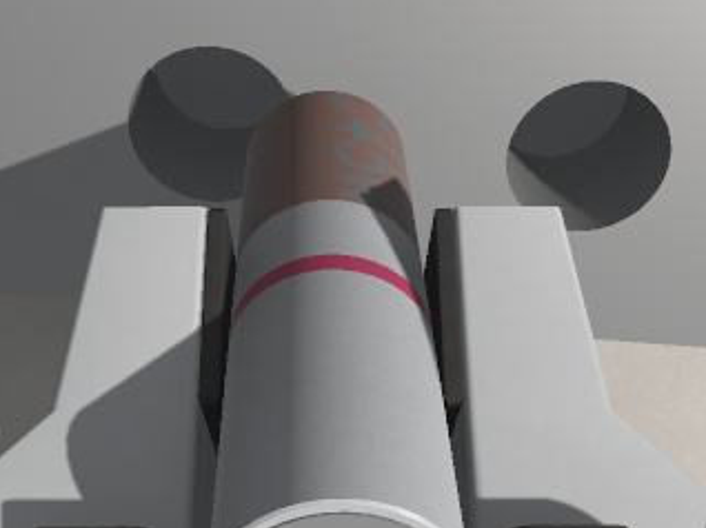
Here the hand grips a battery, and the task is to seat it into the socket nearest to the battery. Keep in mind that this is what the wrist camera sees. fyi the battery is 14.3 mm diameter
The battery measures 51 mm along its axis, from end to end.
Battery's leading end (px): [325, 161]
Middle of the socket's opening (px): [212, 126]
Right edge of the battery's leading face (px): [403, 170]
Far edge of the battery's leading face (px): [315, 227]
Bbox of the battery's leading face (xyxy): [247, 88, 404, 228]
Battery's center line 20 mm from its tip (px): [329, 285]
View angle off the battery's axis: 28 degrees
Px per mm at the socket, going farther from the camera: 9.6
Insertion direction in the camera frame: [-0.01, -0.49, 0.87]
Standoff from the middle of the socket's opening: 7.7 mm
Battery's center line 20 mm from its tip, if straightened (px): [324, 271]
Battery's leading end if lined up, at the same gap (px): [204, 160]
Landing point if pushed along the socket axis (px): [325, 127]

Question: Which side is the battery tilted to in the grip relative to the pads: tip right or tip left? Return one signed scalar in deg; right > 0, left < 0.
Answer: -1

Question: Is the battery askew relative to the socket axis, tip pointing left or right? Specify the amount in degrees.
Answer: 1 degree left

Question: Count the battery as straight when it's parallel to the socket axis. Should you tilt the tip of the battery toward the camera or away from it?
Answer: away
